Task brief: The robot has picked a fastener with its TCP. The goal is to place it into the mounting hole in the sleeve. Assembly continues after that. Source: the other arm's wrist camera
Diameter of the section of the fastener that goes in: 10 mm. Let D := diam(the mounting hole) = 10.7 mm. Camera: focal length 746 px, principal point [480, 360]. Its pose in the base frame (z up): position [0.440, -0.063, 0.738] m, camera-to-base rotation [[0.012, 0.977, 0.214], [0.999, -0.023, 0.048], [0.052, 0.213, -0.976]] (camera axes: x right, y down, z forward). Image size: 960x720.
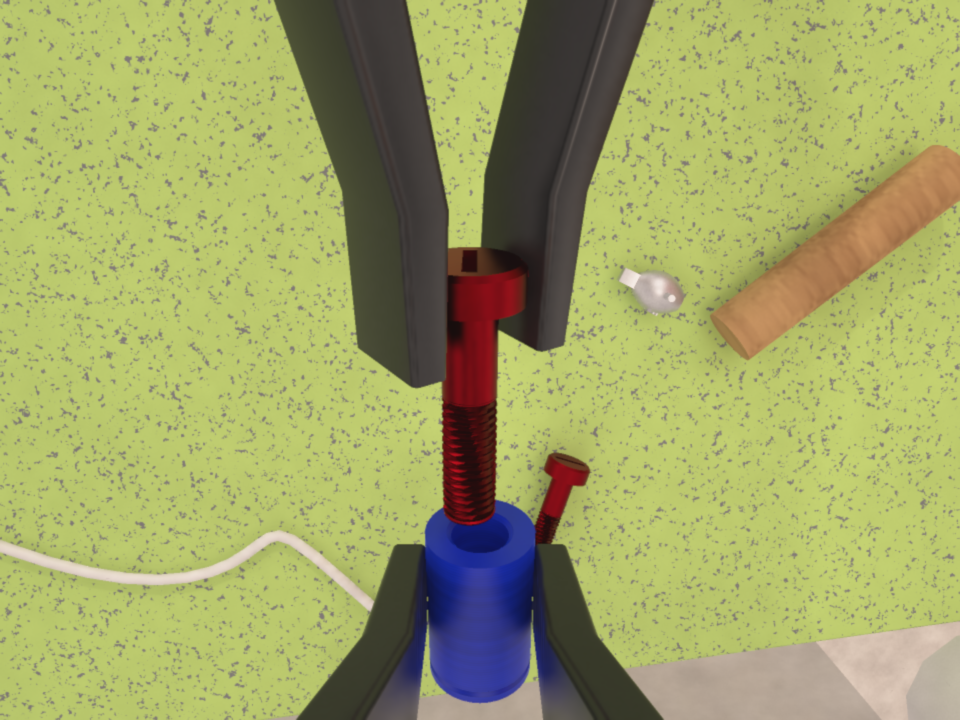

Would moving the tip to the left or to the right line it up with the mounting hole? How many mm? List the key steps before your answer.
Tip at [469, 511], mounting hole at [479, 530]
Gap along the axis ≈ 2.4 mm
Pushed straight in, it lands at [469, 521]
Its miss has a component of 10.5 px to the left
Scale that way ≈ 5.37 px/mm
Offset = 10.5 / 5.37 = 2.0 mm
=> right, 2.0 mm

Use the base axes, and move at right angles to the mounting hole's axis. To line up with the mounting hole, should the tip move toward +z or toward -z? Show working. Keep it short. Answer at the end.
Move to the right ≈ 2.0 mm, along [0.01, 1.00, 0.04]
Move further from the camera ≈ -2.8 mm, along [-0.23, 0.04, -0.97]
z: 2.0 × 0.04 + -2.8 × -0.97 = 2.8 mm
=> +z

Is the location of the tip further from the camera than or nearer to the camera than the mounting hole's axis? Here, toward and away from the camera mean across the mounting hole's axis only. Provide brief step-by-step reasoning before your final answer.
Tip at [469, 511], mounting hole at [479, 530]
Gap along the axis ≈ 2.4 mm
Pushed straight in, it lands at [469, 521]
Its miss has a component of 9.3 px further from the camera
Scale that way ≈ 3.38 px/mm
Offset = 9.3 / 3.38 = 2.8 mm
=> further

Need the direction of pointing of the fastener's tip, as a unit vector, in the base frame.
[0.98, -0.01, -0.19]

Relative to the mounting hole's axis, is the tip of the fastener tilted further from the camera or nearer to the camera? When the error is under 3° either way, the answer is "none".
none

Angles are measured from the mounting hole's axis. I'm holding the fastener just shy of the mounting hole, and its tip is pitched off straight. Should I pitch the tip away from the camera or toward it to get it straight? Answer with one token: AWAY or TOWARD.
AWAY

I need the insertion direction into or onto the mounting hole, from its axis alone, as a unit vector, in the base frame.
[0.97, 0.00, -0.23]

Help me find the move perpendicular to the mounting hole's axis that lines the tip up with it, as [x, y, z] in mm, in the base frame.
[0.6, 1.8, 2.8]

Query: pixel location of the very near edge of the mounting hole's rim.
[480, 550]

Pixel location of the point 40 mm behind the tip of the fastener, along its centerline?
[469, 308]

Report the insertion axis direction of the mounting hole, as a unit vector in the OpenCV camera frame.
[0.00, 0.90, 0.43]

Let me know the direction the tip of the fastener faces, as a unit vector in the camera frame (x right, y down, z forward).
[-0.01, 0.92, 0.40]

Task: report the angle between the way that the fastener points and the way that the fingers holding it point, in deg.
3°

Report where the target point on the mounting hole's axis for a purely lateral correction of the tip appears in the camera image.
[479, 520]

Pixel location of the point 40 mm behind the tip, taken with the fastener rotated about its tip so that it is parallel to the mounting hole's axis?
[467, 311]

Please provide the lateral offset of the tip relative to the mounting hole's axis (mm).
3.4 mm
